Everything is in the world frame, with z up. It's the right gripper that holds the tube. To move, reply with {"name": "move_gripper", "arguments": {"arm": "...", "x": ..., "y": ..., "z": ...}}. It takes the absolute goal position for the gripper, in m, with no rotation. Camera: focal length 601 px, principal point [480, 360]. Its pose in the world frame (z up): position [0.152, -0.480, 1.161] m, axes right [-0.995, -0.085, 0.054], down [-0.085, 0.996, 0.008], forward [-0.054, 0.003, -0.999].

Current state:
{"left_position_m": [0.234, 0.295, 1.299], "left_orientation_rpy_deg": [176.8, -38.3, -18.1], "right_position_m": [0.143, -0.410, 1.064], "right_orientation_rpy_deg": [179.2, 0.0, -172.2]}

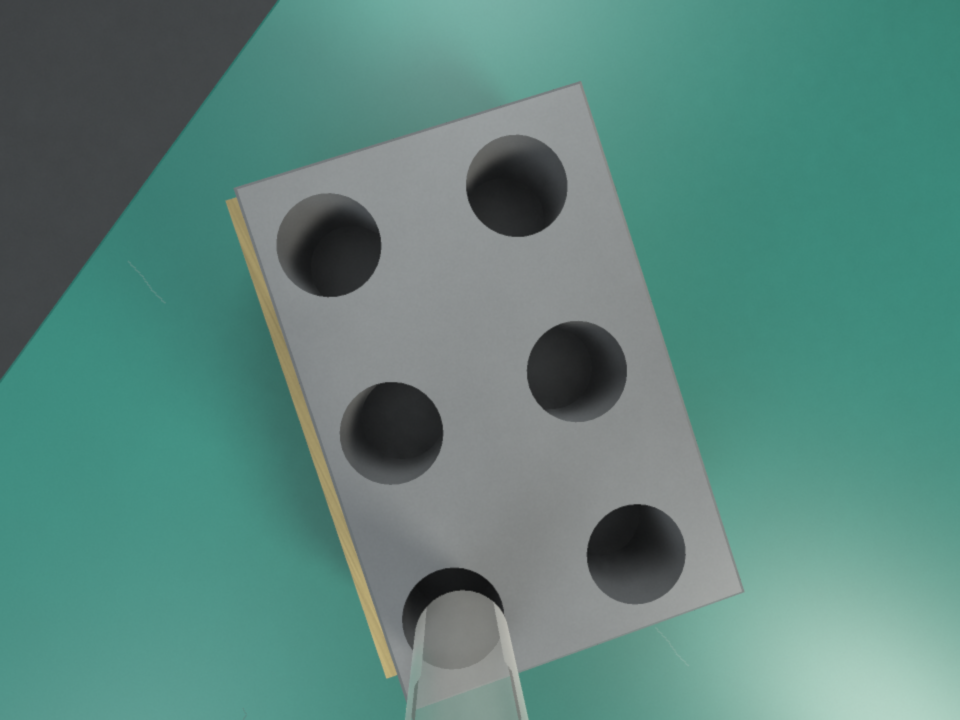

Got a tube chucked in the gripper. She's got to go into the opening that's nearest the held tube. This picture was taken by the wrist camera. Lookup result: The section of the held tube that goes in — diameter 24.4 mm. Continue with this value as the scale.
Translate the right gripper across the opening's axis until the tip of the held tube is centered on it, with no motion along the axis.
{"name": "move_gripper", "arguments": {"arm": "right", "x": 0.145, "y": -0.413, "z": 1.064}}

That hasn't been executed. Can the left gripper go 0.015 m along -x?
{"name": "move_gripper", "arguments": {"arm": "left", "x": 0.219, "y": 0.295, "z": 1.299}}
